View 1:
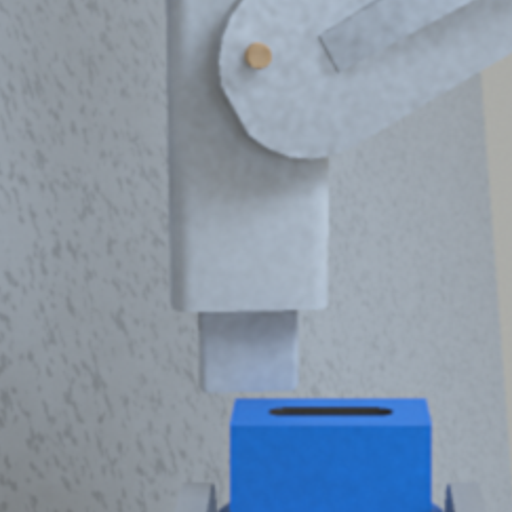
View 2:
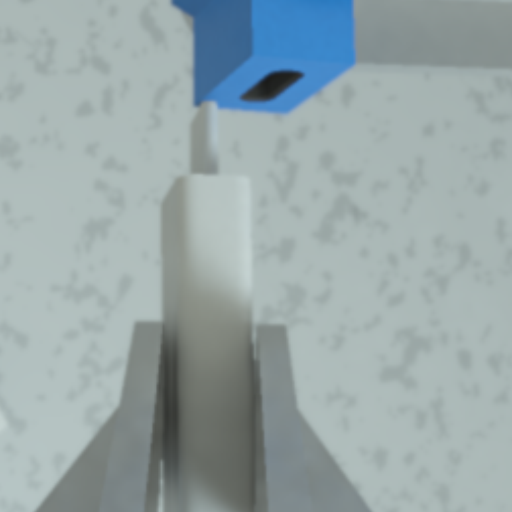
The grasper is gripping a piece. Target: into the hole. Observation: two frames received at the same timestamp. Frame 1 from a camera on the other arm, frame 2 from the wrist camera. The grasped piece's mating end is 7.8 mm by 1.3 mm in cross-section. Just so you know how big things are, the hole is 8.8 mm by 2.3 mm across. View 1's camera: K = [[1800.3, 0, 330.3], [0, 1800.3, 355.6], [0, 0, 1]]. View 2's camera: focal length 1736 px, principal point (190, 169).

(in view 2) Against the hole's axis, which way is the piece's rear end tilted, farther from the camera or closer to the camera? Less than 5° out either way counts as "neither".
neither
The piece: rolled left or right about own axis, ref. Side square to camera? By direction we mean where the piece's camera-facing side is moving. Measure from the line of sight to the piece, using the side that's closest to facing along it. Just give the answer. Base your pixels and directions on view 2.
Right
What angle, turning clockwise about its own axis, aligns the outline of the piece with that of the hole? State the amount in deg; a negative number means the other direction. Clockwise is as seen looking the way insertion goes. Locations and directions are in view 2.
+9
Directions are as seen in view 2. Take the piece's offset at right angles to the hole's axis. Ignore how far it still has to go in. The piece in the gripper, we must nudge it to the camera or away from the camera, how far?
To the camera, 4.8 mm.
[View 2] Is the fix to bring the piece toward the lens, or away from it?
Toward the lens, 4.8 mm.
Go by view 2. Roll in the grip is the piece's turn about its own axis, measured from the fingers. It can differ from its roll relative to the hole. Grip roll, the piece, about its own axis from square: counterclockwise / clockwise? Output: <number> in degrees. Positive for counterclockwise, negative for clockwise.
-9
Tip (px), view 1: (248, 390)
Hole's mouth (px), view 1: (330, 411)
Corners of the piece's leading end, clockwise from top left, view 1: (199, 389), (295, 386), (297, 390), (201, 393)
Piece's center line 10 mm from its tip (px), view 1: (248, 263)
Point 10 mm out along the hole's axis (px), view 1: (330, 282)
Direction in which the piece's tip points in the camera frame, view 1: [-0.01, 0.98, 0.21]
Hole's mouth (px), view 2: (271, 86)
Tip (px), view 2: (203, 113)
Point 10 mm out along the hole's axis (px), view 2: (273, 205)
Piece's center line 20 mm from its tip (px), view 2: (206, 348)
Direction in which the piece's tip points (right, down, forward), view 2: [-0.01, -0.97, 0.25]
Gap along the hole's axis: 0.8 mm
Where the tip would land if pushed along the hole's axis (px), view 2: (203, 103)
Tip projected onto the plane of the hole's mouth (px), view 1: (248, 400)
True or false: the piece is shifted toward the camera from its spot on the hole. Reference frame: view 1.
False
